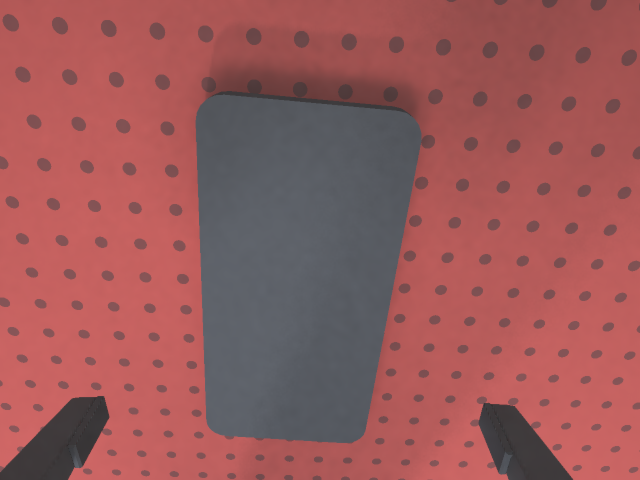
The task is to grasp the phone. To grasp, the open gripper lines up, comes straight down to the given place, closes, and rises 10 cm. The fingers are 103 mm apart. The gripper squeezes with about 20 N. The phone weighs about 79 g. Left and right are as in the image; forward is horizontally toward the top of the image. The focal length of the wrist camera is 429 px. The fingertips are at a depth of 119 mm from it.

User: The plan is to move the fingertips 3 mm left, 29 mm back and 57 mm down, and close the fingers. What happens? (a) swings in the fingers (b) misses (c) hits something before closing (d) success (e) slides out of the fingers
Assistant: d
